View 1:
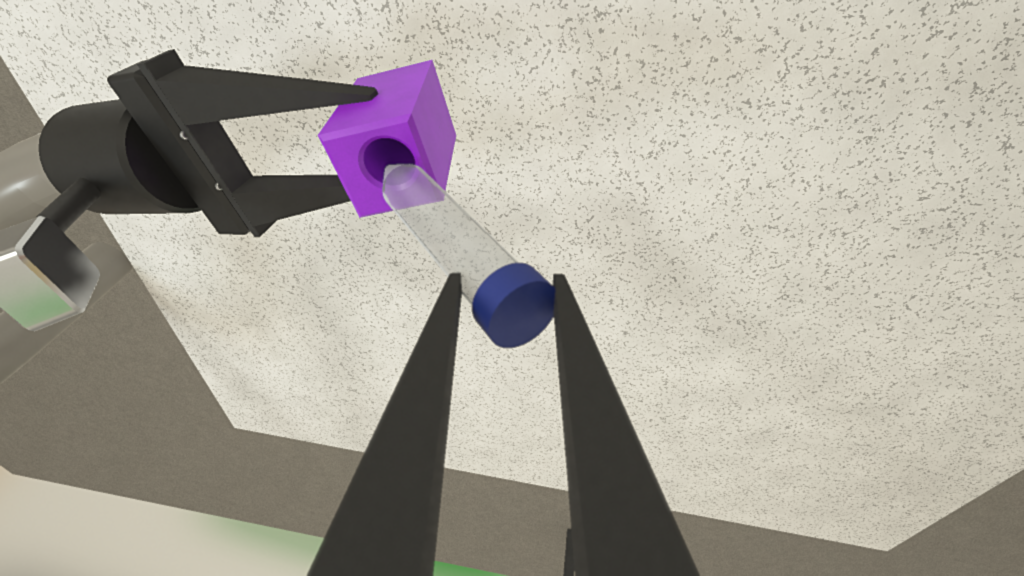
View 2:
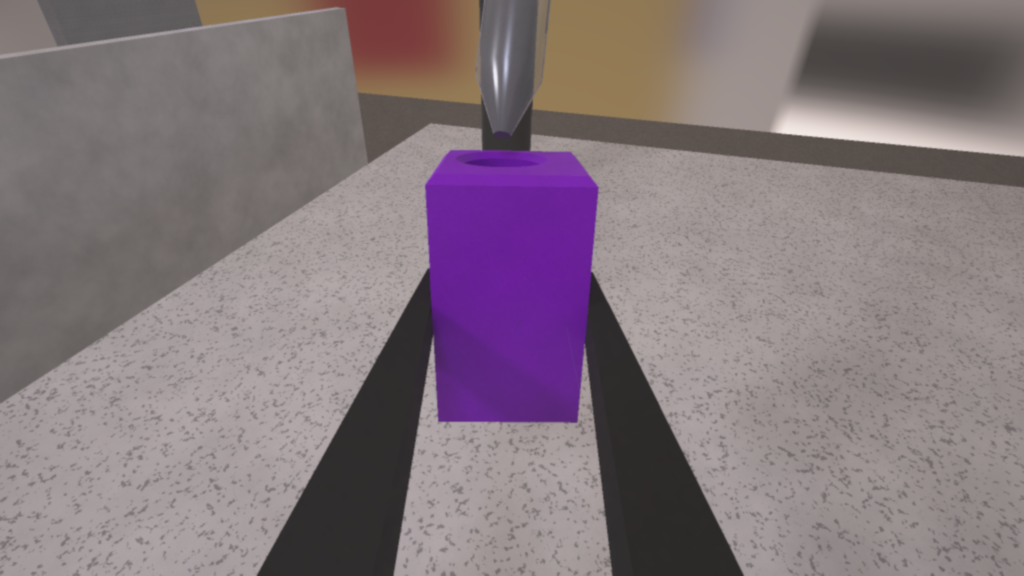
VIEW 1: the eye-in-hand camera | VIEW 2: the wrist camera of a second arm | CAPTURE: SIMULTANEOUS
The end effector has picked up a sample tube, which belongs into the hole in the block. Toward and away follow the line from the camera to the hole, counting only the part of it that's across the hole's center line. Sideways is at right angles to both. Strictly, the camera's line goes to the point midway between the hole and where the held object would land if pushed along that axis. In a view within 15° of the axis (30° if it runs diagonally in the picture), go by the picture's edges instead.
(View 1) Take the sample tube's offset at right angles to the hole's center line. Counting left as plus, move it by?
2 mm

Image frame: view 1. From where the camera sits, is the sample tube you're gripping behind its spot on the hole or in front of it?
In front

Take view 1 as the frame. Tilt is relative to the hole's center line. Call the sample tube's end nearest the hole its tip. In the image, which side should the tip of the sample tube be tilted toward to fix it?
Right

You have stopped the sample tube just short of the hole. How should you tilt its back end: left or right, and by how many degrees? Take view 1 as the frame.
Left, 26.9°

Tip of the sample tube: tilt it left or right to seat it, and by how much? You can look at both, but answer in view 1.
Right by 26.9°

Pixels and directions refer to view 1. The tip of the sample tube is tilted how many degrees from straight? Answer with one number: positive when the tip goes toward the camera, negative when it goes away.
-16.7°

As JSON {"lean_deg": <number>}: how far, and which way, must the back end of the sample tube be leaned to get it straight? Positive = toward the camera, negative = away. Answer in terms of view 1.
{"lean_deg": -16.7}
